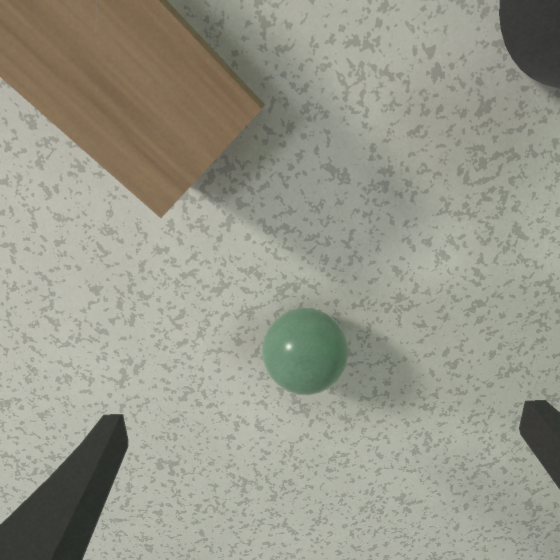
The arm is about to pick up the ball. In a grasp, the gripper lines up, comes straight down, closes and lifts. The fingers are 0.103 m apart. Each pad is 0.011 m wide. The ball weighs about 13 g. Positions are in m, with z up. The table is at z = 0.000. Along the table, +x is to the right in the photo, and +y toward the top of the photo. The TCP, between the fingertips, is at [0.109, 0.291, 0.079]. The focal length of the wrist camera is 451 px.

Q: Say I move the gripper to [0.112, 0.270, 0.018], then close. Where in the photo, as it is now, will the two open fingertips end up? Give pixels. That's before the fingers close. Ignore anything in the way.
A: [185, 365] and [440, 357]

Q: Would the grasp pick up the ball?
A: Yes.

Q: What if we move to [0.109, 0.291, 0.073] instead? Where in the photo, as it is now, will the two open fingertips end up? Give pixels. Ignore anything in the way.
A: [133, 411] and [510, 399]
